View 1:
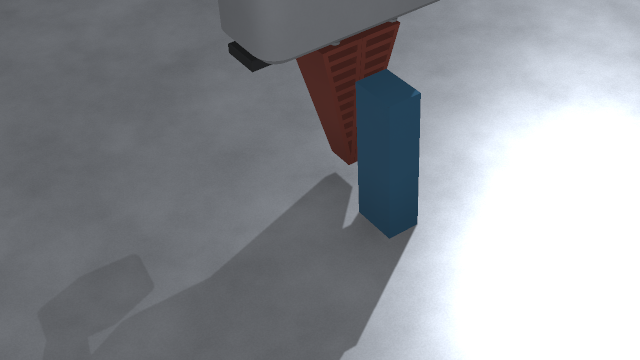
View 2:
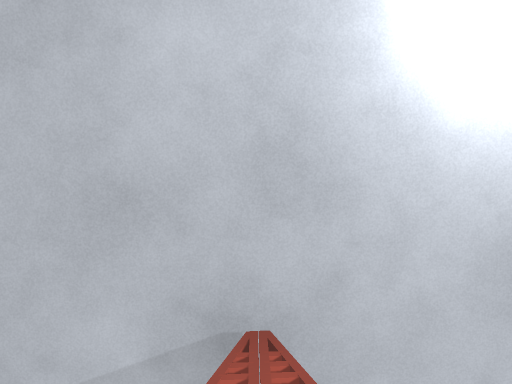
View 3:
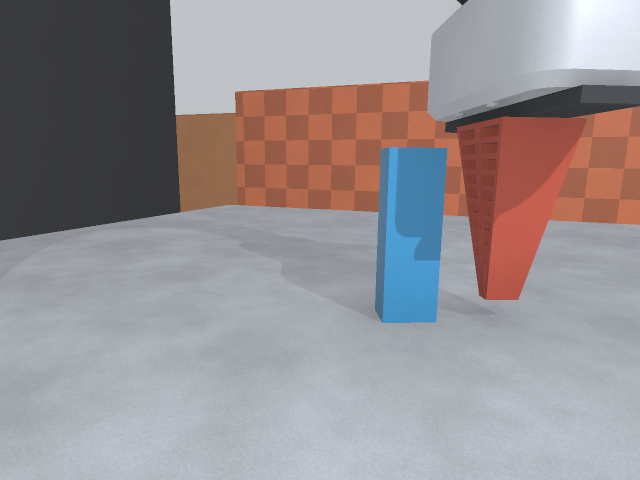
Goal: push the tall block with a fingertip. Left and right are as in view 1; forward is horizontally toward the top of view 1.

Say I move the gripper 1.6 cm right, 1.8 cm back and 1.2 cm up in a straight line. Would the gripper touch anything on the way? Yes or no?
Yes
